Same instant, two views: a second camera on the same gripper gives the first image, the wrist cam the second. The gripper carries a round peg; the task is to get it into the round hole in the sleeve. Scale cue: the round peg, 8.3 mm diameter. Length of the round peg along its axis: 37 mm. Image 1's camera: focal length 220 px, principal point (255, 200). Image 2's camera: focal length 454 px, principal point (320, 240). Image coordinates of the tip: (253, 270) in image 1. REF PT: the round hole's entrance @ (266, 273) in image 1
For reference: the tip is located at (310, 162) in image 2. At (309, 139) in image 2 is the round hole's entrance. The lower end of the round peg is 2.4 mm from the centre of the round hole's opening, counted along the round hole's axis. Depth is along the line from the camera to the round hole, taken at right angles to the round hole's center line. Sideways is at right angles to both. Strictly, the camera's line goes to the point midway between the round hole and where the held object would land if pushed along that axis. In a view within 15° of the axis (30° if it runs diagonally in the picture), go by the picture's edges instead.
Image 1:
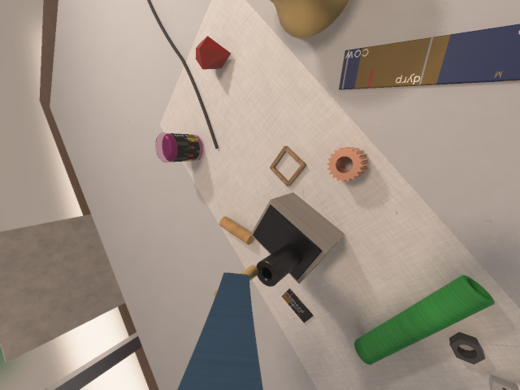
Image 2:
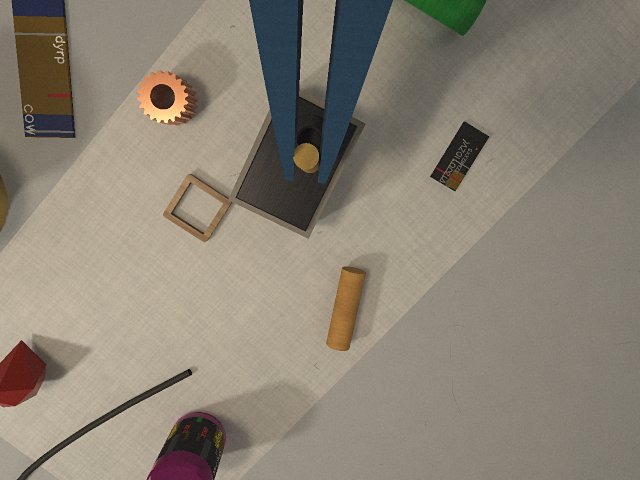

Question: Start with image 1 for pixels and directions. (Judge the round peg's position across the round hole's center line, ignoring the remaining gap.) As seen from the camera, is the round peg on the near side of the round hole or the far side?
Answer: far
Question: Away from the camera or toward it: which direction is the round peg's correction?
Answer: Toward the camera.
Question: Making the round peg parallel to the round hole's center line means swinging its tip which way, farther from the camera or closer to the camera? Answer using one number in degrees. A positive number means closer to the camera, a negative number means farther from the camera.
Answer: 4
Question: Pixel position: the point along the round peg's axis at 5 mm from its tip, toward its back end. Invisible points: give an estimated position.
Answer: (250, 273)
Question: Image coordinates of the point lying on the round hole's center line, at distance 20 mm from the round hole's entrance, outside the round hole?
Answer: (248, 287)
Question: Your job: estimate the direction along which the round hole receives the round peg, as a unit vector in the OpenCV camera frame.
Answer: [0.62, -0.18, 0.77]
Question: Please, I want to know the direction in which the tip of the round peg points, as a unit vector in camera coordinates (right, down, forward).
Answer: [0.55, -0.17, 0.81]
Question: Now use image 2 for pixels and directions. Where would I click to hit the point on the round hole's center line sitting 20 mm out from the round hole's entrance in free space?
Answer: (309, 137)
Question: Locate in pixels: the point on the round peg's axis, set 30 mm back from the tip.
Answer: (307, 157)
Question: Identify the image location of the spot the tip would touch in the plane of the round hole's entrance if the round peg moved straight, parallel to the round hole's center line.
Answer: (310, 162)
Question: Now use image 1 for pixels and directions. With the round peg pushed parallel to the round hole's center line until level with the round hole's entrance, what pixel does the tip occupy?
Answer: (255, 268)
